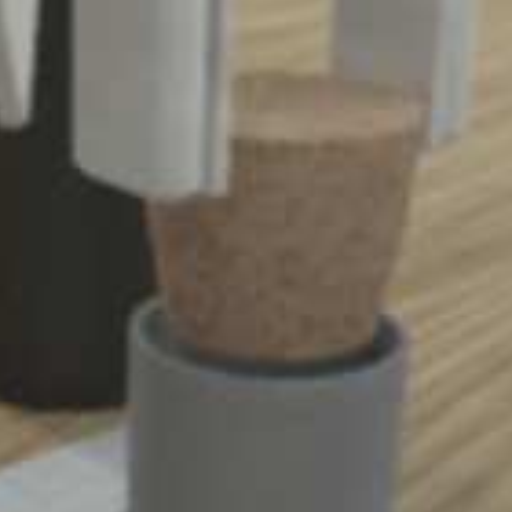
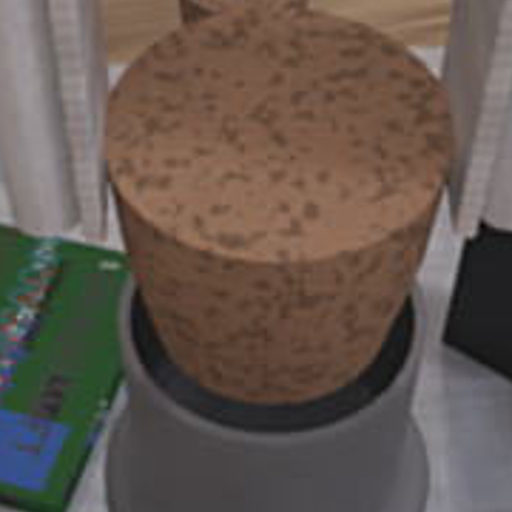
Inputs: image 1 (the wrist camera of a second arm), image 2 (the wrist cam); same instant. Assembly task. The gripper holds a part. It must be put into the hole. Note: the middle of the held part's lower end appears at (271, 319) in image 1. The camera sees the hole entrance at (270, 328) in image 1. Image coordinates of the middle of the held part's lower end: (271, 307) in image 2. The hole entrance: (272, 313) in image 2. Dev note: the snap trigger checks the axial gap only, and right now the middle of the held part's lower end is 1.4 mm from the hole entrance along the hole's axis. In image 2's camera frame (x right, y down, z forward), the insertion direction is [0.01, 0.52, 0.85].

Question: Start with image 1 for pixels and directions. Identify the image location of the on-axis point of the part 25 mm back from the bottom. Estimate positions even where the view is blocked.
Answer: (281, 130)
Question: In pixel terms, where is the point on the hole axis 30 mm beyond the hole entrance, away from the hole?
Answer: (283, 101)
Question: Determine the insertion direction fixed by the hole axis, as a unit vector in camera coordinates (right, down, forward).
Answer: [-0.05, 0.91, 0.41]
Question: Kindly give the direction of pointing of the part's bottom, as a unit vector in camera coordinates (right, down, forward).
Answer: [-0.05, 0.91, 0.41]
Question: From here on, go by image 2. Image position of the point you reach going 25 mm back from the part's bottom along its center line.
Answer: (277, 151)
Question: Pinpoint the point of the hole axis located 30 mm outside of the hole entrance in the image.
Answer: (279, 124)
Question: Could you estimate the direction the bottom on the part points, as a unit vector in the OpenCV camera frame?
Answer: [0.01, 0.52, 0.85]
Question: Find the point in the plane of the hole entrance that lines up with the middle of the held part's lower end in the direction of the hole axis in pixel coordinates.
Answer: (271, 314)
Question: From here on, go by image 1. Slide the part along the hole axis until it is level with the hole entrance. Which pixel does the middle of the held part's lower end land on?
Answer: (270, 329)
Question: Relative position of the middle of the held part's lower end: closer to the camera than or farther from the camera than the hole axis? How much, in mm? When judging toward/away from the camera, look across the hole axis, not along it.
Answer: closer, 0.1 mm
